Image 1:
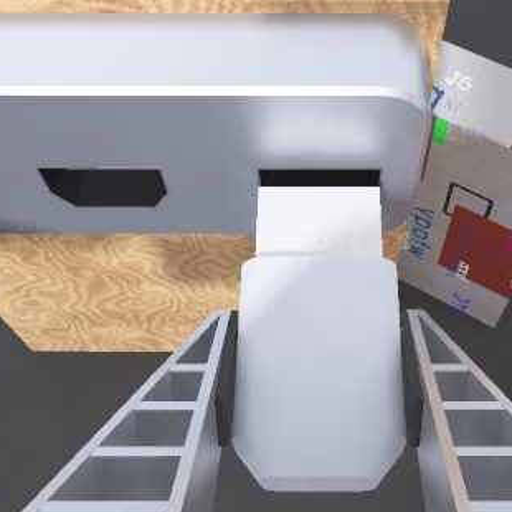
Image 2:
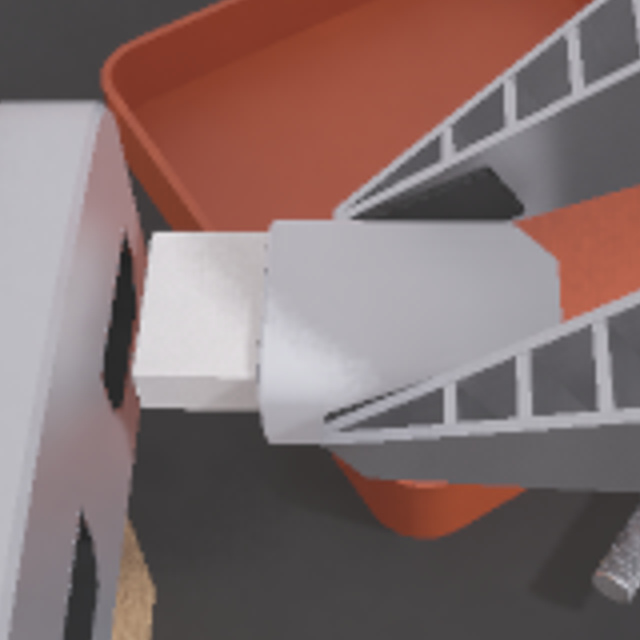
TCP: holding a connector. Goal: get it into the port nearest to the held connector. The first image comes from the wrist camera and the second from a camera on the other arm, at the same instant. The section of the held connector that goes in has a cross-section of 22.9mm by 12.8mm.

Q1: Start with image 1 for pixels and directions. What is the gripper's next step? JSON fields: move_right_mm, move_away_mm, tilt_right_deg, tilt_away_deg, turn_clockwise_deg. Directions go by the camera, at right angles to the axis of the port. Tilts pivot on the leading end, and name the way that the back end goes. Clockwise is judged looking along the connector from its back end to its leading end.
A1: {"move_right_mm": 0.1, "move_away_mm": 0.1, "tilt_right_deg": 0, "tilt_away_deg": 0, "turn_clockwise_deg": 0}
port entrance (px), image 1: [319, 189]
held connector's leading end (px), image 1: [319, 204]
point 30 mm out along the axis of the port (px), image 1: [319, 326]
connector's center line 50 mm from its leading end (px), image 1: [319, 460]
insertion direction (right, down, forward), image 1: [0.00, -0.87, 0.48]
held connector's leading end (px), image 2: [148, 329]
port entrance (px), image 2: [121, 329]
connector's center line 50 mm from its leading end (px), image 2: [528, 332]
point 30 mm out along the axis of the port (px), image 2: [346, 331]
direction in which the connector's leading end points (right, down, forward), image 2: [-1.00, -0.01, 0.03]
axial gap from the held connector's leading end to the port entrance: 0.38 cm
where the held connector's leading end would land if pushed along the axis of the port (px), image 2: [120, 329]
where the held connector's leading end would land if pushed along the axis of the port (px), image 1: [319, 188]

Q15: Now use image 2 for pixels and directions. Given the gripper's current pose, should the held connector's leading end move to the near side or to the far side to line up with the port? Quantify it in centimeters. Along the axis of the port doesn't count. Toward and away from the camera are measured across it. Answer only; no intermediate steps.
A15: far side, 0.02 cm

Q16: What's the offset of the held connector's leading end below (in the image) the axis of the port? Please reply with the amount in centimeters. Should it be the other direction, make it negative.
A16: 0.00
